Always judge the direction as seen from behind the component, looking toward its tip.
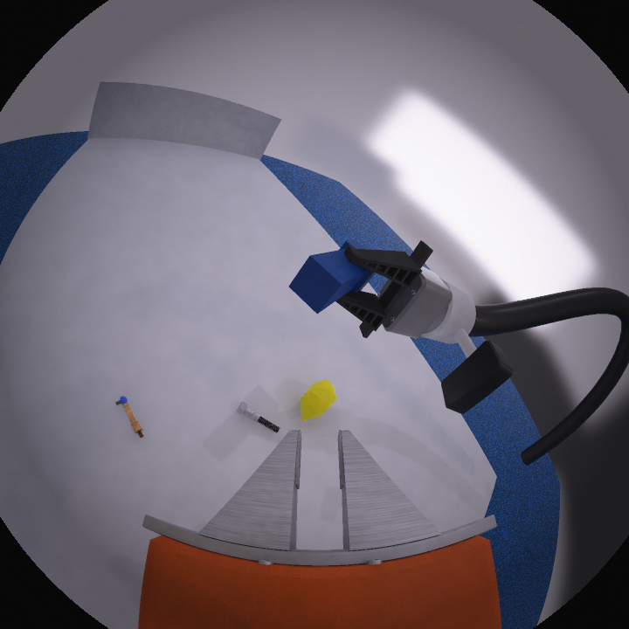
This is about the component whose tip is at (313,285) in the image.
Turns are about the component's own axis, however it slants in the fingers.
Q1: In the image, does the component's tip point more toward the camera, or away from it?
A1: Toward
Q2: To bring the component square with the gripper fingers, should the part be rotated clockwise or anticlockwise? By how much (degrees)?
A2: Clockwise, 7°
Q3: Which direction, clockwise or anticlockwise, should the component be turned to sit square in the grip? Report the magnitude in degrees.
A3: Clockwise, 7°
